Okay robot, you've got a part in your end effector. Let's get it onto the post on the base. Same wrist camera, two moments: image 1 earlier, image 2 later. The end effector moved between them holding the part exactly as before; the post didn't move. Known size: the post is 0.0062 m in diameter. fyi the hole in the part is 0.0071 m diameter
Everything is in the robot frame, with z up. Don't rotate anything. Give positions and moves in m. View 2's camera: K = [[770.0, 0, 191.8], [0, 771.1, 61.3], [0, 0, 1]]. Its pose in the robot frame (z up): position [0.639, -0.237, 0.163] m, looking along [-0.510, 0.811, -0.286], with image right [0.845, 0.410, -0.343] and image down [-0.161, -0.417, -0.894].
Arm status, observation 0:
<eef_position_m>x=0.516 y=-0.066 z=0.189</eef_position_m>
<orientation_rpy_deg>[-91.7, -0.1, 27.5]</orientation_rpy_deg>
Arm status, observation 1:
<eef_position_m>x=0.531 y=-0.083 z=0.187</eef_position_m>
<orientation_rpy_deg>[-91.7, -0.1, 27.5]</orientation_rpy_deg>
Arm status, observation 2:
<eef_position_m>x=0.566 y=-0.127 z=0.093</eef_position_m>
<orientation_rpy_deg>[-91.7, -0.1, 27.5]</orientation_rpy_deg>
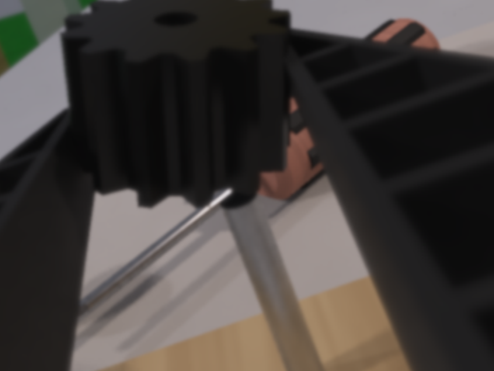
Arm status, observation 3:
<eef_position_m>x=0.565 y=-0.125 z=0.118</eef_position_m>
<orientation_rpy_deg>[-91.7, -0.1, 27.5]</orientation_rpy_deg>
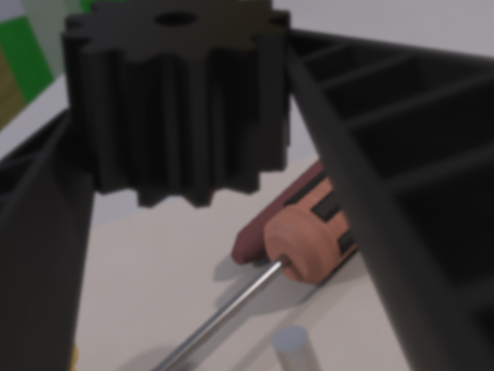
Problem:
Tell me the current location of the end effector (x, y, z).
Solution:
x=0.565 y=-0.125 z=0.118
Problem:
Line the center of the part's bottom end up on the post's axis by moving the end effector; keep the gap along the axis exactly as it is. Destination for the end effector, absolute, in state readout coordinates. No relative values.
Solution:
x=0.577 y=-0.134 z=0.118
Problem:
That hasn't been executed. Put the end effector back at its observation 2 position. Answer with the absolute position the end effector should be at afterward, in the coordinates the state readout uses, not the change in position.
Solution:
x=0.566 y=-0.127 z=0.093
